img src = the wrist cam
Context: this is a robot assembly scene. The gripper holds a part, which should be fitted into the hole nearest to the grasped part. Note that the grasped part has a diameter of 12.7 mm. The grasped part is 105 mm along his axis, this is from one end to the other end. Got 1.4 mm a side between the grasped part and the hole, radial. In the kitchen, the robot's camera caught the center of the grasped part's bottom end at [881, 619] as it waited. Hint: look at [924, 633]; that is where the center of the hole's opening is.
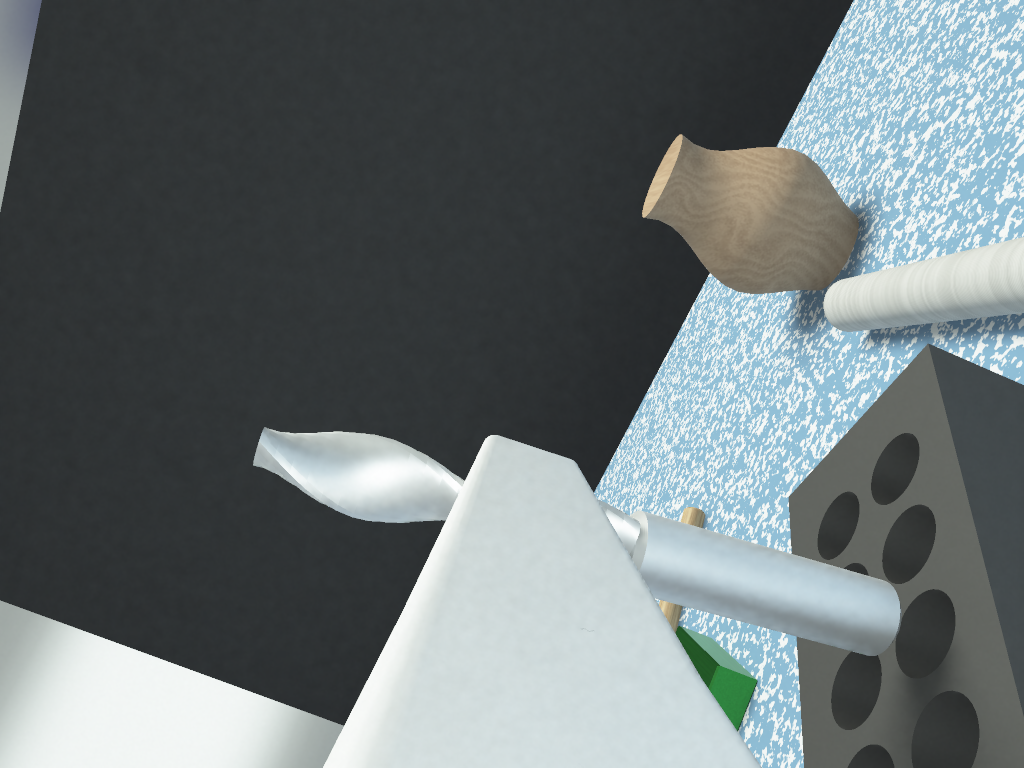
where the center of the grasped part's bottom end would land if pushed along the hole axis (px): [926, 637]
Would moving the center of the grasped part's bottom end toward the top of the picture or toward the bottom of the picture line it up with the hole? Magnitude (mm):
up, 0.5 mm
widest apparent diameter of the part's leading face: 61 px
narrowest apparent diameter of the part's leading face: 38 px
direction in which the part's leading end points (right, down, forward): [0.94, 0.29, 0.20]
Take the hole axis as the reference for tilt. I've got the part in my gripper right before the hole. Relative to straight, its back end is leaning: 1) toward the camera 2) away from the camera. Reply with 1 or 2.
1
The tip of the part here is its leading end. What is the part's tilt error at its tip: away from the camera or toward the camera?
The tip is off by 5° away from the camera.
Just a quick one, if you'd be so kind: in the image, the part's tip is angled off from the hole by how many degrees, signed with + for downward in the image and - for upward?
-6°
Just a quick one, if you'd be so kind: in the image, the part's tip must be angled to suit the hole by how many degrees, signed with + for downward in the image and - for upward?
+6°
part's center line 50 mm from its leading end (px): [606, 543]
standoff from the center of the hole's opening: 8.6 mm
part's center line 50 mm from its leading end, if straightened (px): [608, 510]
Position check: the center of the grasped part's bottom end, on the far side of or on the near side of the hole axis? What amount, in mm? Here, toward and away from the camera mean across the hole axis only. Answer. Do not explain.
near side, 1.1 mm
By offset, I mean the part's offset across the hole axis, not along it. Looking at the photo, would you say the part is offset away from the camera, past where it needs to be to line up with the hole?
No
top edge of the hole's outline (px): [939, 589]
